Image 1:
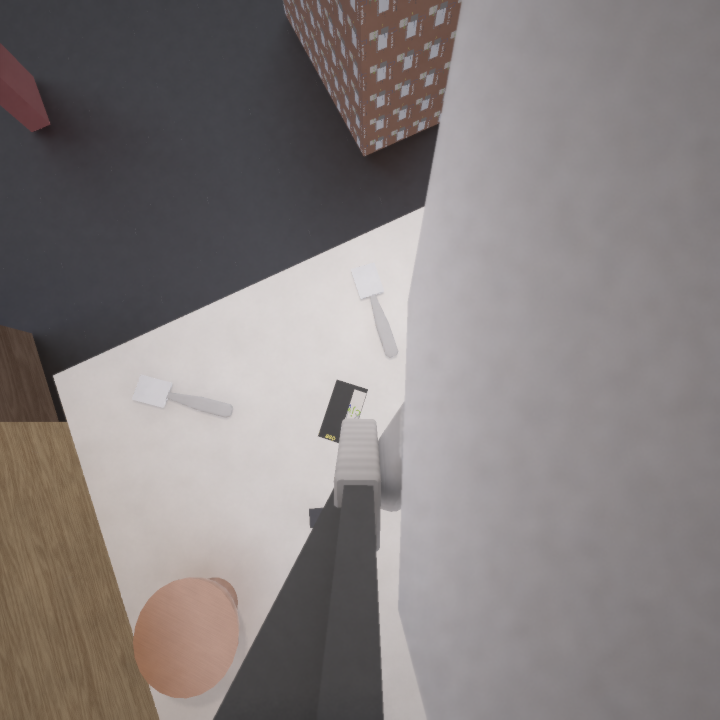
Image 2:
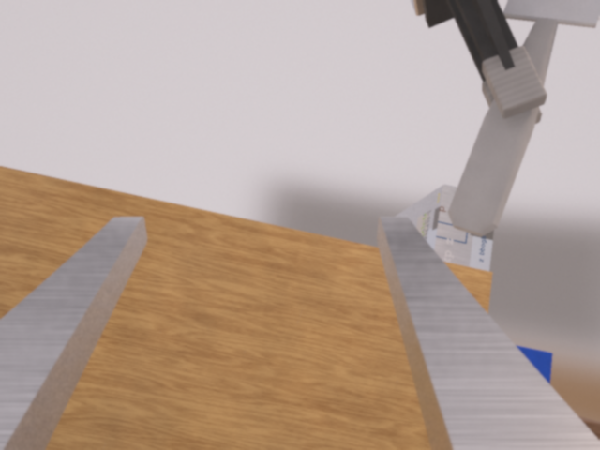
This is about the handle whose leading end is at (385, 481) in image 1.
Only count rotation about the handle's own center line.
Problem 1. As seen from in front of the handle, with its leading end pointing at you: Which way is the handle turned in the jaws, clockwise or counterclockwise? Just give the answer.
Counterclockwise
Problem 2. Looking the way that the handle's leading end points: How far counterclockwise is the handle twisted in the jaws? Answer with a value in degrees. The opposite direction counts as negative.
-4
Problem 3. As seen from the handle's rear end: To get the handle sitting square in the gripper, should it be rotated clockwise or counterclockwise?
Counterclockwise
